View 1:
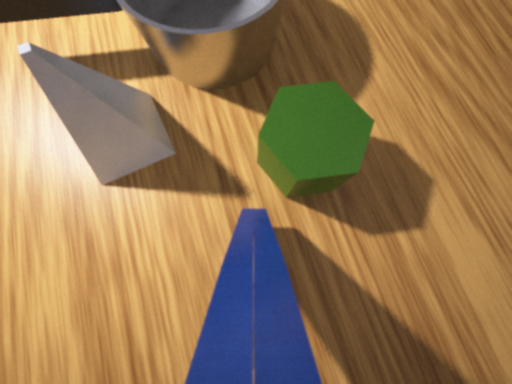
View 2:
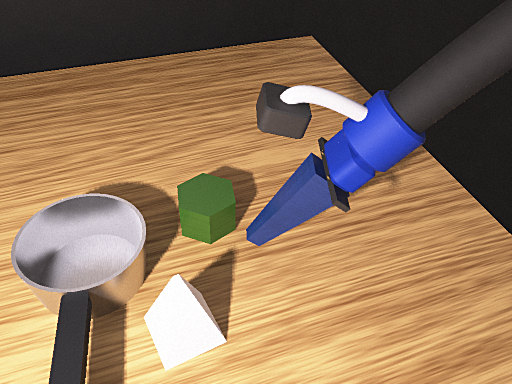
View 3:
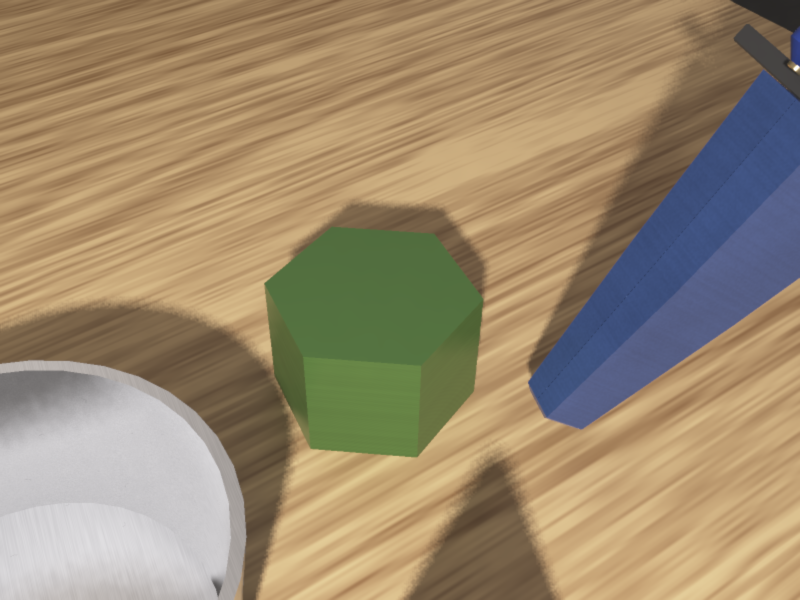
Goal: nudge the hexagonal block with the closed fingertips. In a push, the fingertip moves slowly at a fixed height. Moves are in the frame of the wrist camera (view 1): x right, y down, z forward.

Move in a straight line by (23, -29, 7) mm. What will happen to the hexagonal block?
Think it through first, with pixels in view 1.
The push goes from (253, 218) to (287, 175).
In view 1, it goes mostly up.
The center of mass is at (308, 144). Projected to the push's height, it's at (304, 150).
The push's line passes through the center of mass.
Pushing up, through the center of mass, slides it with almost no turn.
Answer: It slides along with almost no turn.

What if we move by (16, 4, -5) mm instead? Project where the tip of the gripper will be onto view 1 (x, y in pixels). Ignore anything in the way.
(279, 226)
